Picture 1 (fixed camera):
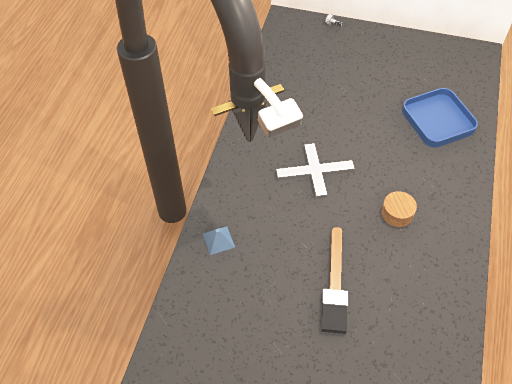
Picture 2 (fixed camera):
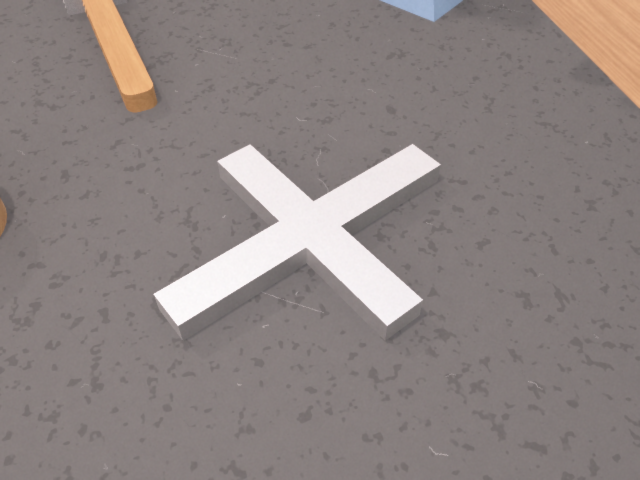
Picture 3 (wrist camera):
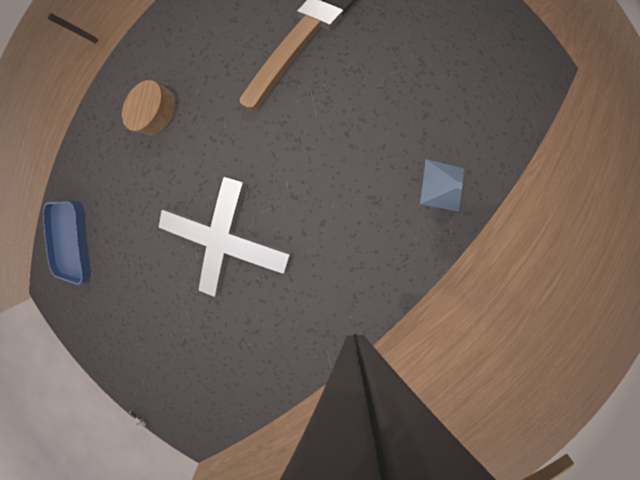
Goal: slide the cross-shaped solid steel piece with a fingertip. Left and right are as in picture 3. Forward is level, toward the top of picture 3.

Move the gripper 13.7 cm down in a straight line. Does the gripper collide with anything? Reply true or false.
true
